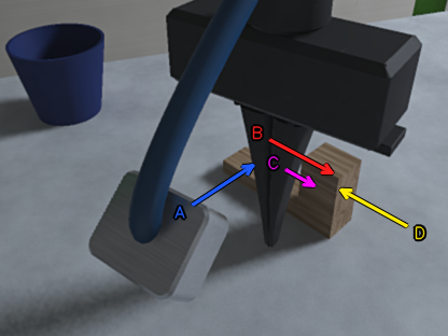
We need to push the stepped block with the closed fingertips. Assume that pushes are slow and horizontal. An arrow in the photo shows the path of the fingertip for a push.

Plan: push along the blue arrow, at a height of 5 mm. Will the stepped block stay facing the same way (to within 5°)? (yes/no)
no
